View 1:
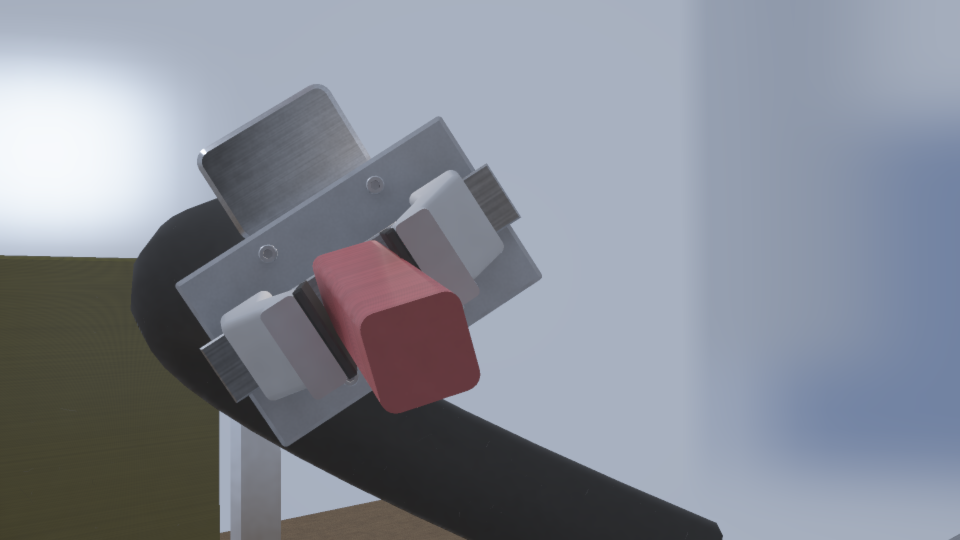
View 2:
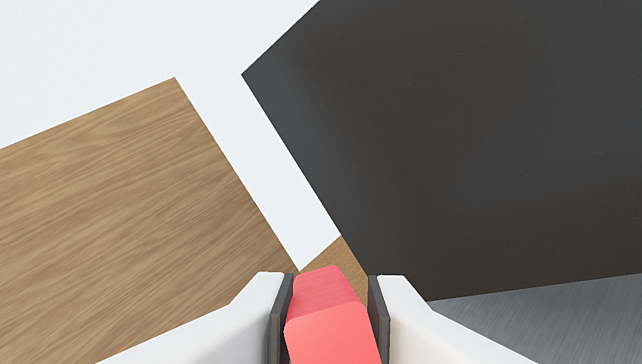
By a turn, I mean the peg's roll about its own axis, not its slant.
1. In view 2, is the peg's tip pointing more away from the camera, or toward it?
Away

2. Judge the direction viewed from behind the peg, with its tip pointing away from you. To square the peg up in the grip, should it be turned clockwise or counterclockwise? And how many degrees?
Clockwise, 17.0°

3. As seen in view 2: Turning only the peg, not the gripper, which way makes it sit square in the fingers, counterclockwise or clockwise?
Clockwise
